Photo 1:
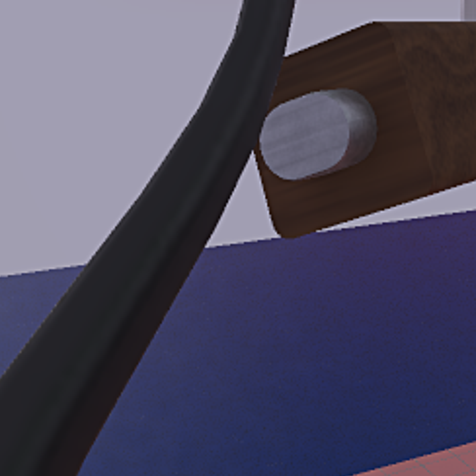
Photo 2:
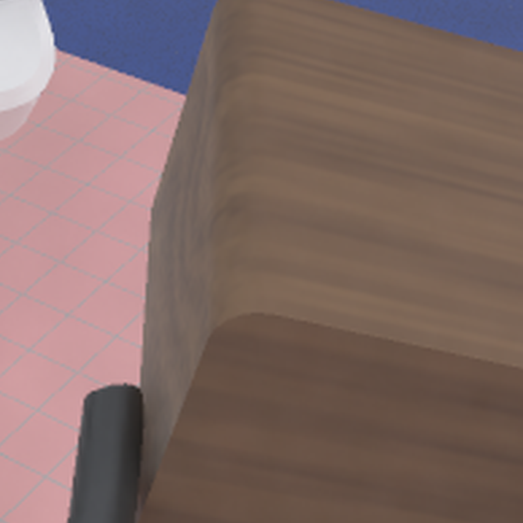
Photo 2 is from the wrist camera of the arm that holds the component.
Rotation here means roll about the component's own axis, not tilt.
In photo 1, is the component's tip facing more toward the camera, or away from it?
toward
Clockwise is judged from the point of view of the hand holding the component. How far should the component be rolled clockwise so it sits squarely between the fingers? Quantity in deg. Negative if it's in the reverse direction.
-19
